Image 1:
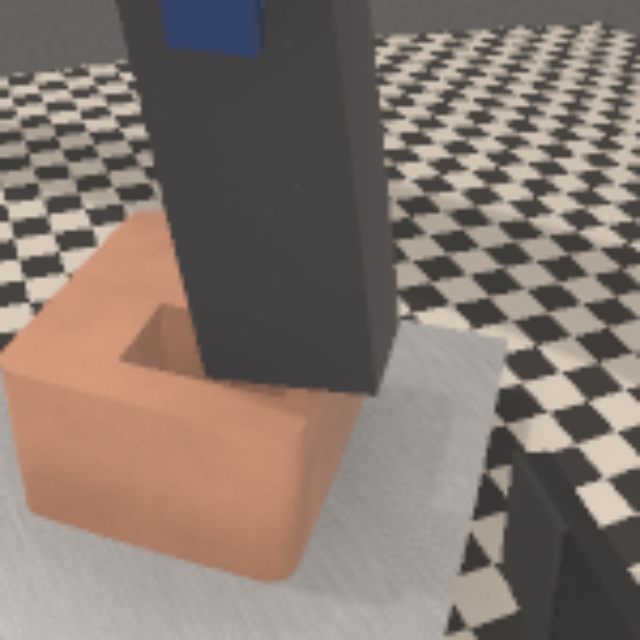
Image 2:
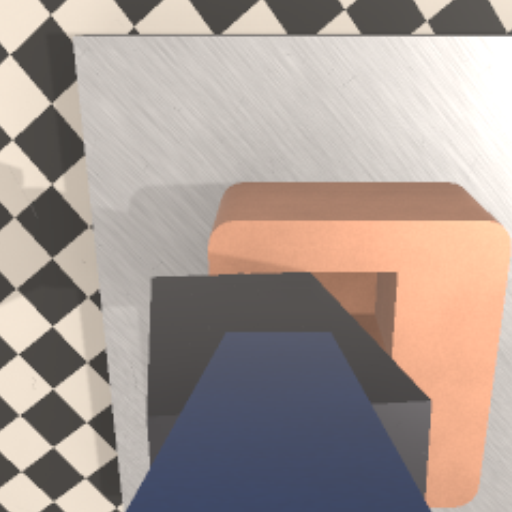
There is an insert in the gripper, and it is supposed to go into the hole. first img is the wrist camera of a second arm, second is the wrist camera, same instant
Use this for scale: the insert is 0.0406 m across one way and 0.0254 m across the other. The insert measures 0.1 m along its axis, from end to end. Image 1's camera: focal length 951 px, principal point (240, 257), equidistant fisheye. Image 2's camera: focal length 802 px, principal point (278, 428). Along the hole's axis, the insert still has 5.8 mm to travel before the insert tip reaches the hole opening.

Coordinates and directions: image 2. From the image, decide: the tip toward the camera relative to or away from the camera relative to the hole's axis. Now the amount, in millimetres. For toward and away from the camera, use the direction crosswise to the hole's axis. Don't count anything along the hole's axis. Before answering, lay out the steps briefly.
Image 2: tip at (232, 322), hole at (316, 320)
Image 1: tip at (304, 350), hole at (218, 347)
Let g be the gap along the axis, d the offset away from image 2's camera, and s the offset to the right in image 2
s ≈ -22.1 mm
In image 2 it looks -2.3 mm out along the axis: 0.35 g + 0.93 d + 0.14 s = -2.3
In image 1 it looks -0.9 mm out along the axis: 0.8 g + 0.55 d + 0.22 s = -0.9
Solving: g = 5.9 mm, d = -1.4 mm
Answer: toward, 1.4 mm
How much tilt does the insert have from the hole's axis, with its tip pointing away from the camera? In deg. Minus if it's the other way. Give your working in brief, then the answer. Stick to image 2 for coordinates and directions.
Tip at (232, 322)
10 mm back along its center line: (236, 332)
If it were straight, that would be at (230, 336)
The difference has a component of 4.0 px toward the camera
At about 3.75 px/mm, that's 4.0 / 3.75 = 1.1 mm
Its rear end leans asin(1.1 / 10) = 6° that way, so its tip points away from the camera
Answer: 6
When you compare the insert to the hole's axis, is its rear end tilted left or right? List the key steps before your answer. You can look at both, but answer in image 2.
Tip at (232, 322)
10 mm back along its center line: (236, 332)
If it were straight, that would be at (230, 336)
The difference has a component of 5.5 px right
At about 4.0 px/mm, that's 5.5 / 4.0 = 1.4 mm
Its rear end leans asin(1.4 / 10) = 8° that way, so its tip points left
Answer: right
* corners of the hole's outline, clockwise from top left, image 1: (161, 303), (315, 335), (283, 399), (117, 360)
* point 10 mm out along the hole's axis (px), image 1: (218, 314)
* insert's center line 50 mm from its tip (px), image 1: (274, 164)
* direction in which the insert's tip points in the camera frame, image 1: [0.16, 0.82, 0.55]
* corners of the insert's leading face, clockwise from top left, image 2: (151, 277), (309, 271), (309, 365), (157, 372)
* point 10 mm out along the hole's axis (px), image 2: (318, 334)
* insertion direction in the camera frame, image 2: [0.00, -0.47, 0.89]
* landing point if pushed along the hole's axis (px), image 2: (234, 315)
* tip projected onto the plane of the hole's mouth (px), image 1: (303, 370)
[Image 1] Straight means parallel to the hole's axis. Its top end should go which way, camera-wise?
Away from the camera.
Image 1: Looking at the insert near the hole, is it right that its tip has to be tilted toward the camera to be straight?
Yes
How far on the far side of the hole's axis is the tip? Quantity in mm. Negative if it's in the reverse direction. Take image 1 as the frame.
-8.3
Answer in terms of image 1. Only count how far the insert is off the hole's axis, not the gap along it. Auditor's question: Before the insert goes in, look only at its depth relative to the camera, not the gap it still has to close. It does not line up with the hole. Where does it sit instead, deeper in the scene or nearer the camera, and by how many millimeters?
Nearer the camera, 8.3 mm
